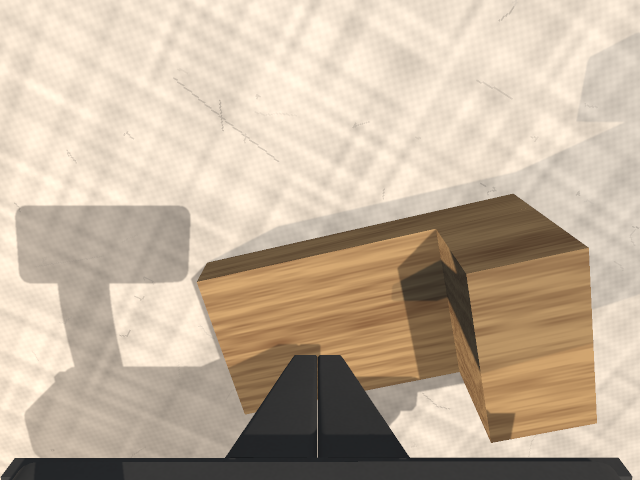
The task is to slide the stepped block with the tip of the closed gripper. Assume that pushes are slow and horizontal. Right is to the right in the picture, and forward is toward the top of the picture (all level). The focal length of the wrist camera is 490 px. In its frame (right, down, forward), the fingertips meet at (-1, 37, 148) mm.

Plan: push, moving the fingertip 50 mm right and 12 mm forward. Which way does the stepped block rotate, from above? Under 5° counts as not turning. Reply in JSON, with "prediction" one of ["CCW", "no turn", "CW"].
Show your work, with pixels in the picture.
The push goes from (317, 361) to (488, 326).
In the picture, it goes mostly right.
The center of mass is at (420, 312). Projected to the push's height, it's at (430, 338).
The push's line passes through the center of mass.
Pushing right, through the center of mass, slides it with almost no turn.
Answer: {"prediction": "no turn"}

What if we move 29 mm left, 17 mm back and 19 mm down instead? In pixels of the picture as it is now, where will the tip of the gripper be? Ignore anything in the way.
(234, 372)

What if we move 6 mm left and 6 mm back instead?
(297, 377)

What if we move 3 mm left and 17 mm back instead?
(309, 408)
